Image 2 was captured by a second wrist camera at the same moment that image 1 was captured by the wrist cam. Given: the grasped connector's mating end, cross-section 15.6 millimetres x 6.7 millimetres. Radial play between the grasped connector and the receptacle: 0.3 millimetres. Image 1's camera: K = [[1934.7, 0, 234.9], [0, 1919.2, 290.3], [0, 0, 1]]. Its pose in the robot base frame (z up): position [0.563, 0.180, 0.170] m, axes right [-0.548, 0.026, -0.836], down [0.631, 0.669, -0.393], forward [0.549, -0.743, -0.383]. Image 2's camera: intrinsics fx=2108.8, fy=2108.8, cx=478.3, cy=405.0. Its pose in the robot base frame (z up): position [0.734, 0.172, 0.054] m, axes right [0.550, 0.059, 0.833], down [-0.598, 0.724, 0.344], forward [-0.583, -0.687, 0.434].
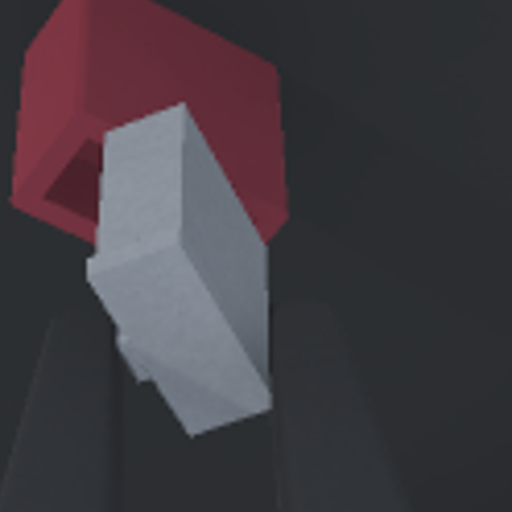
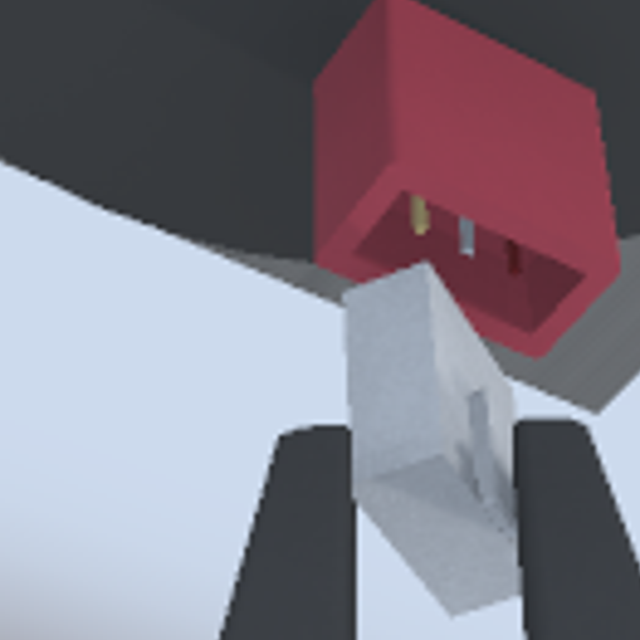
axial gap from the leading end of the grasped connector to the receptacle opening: 3.0 mm
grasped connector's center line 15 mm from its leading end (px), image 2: (443, 496)
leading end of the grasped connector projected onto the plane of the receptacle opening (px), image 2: (428, 310)

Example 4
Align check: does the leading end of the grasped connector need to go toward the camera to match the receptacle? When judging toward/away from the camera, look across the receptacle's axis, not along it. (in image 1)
no
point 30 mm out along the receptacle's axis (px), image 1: (147, 477)
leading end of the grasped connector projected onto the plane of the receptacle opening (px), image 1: (187, 165)
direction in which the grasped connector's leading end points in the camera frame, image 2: [-0.08, -0.75, 0.65]

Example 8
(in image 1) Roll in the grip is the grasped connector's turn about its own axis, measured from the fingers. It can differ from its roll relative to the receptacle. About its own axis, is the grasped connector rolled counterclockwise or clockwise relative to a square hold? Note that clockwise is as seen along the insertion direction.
counterclockwise

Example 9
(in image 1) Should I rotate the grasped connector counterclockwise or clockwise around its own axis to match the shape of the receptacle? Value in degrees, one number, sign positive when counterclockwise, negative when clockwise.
32

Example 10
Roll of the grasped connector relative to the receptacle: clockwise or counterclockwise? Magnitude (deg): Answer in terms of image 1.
clockwise, 32 degrees
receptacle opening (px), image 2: (469, 265)
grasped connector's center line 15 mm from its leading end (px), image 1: (185, 310)
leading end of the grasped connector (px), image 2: (430, 338)

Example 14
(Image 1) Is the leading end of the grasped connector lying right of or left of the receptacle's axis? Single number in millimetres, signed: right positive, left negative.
3.0
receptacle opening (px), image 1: (150, 208)

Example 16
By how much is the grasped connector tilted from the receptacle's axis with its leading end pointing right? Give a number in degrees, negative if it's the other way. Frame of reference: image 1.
1
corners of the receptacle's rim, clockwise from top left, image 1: (87, 137), (257, 220), (209, 275), (41, 197)
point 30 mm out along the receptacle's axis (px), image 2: (495, 582)
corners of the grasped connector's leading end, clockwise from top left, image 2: (342, 289), (426, 257), (512, 385), (433, 413)

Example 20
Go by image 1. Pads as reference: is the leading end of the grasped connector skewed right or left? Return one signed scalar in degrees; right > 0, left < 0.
2
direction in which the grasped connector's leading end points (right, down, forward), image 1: [-0.01, -0.64, 0.77]
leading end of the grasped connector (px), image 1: (187, 189)

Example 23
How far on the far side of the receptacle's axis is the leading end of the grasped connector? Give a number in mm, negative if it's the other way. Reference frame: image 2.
4.3
